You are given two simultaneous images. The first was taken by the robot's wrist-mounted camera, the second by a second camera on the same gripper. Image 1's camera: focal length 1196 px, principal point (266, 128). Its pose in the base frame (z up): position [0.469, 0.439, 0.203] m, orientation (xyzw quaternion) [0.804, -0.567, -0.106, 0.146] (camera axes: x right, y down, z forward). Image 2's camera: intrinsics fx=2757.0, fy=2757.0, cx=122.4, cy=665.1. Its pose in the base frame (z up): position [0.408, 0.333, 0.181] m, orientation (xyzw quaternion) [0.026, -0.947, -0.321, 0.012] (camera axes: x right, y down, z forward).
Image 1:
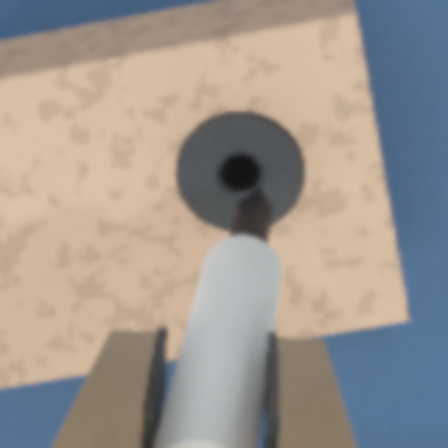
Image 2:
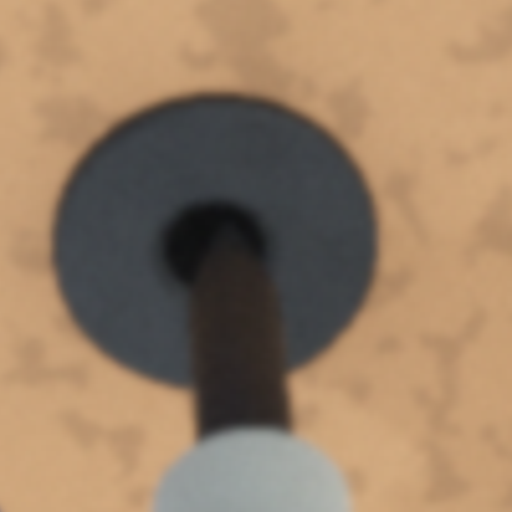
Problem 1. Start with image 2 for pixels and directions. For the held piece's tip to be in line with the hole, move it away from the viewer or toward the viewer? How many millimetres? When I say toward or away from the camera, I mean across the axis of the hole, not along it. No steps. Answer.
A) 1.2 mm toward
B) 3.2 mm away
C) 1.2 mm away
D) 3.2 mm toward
B

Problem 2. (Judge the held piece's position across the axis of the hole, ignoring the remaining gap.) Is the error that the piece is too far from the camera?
No

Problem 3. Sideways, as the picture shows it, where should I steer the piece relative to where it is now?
Further left

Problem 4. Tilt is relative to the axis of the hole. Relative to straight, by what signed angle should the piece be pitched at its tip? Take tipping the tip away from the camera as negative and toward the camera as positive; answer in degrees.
-4°

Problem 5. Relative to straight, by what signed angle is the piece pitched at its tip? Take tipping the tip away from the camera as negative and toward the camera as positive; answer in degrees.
+4°

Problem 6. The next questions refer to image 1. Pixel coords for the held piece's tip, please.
(258, 189)

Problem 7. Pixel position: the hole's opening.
(240, 175)

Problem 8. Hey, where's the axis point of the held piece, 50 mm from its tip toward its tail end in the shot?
(225, 353)

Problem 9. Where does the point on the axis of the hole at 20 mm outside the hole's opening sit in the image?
(237, 229)

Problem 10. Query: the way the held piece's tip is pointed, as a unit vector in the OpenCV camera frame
[0.07, -0.35, 0.94]

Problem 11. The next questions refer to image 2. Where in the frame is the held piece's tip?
(226, 227)

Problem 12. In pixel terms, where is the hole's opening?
(215, 255)

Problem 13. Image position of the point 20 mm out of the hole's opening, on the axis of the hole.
(226, 425)

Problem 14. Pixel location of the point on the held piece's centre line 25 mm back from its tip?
(247, 472)

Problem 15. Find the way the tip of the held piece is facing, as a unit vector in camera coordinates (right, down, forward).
[-0.02, -0.66, 0.75]

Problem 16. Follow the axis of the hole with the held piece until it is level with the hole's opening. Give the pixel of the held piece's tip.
(225, 209)

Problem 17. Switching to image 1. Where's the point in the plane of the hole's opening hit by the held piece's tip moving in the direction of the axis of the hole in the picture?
(258, 183)

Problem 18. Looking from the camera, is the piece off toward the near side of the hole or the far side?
Far side

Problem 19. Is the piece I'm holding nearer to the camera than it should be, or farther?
It's farther than it should be.
